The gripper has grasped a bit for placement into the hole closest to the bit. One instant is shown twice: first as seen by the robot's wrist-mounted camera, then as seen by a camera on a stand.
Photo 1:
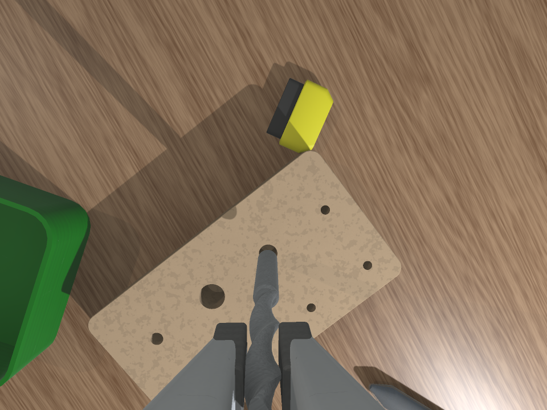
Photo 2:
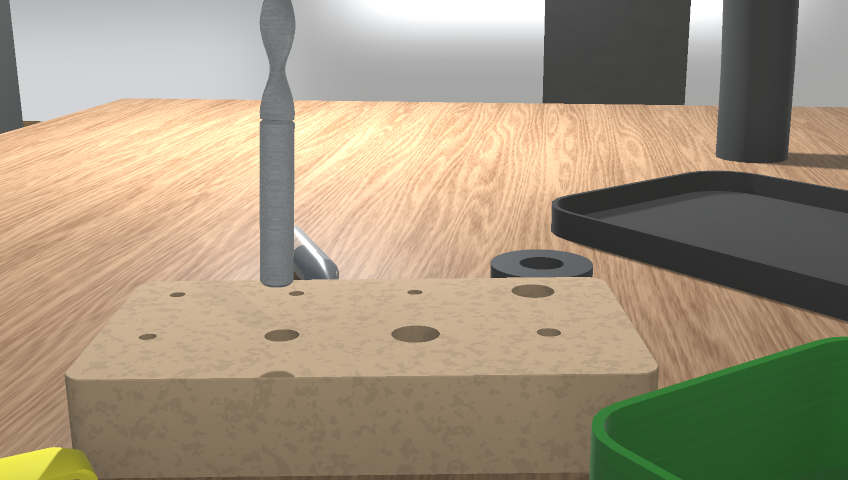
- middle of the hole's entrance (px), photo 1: [268, 253]
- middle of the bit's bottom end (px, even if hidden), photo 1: [267, 258]
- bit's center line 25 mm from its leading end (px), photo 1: [266, 276]
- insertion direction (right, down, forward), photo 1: [-0.03, -0.11, 0.99]
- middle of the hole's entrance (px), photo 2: [281, 335]
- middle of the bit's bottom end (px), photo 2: [276, 283]
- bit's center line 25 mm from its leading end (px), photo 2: [277, 196]
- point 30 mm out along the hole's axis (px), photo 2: [277, 234]
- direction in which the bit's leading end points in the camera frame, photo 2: [-0.04, 0.97, 0.24]
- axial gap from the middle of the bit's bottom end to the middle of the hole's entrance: 16 mm
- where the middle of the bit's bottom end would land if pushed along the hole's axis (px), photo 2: [279, 337]
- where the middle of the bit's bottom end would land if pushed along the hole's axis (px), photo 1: [267, 250]
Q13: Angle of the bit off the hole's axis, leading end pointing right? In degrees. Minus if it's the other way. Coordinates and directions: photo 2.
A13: -3
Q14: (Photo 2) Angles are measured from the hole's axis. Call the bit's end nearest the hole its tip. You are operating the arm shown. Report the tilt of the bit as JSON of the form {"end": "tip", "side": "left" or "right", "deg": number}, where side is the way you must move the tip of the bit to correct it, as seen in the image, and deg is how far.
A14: {"end": "tip", "side": "right", "deg": 3}
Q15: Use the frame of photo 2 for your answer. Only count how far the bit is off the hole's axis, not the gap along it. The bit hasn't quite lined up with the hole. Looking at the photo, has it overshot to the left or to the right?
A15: It has overshot to the left.
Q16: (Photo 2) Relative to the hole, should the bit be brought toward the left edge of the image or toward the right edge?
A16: It should be brought toward the right edge.
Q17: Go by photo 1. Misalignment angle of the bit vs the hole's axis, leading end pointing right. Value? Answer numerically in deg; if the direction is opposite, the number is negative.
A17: 1
